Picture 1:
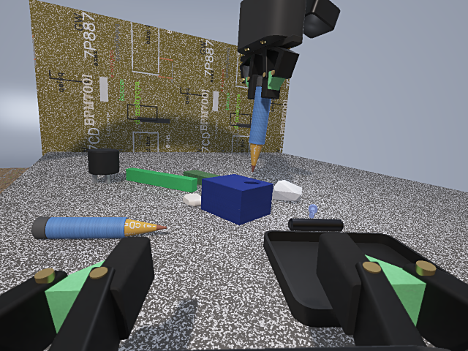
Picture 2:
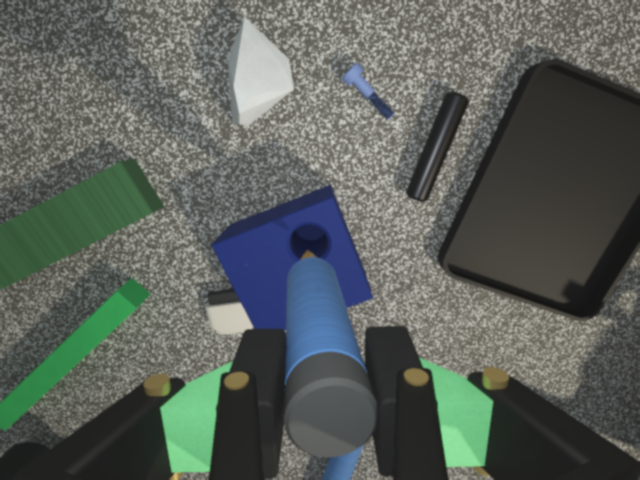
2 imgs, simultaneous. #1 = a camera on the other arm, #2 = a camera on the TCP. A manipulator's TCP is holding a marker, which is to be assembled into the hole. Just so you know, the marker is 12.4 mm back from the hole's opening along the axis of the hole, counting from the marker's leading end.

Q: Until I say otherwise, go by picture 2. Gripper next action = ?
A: Swing the marker's tail end 4 degrees left, pivoting on its leading end. Then push it straight in.
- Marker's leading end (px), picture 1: x=252, y=172
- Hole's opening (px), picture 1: x=251, y=182
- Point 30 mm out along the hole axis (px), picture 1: x=253, y=157
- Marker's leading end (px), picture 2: x=307, y=252
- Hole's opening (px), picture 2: x=308, y=244
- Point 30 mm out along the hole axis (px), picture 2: x=306, y=265
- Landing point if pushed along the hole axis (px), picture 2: x=308, y=244
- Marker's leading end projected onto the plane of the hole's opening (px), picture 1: x=251, y=182
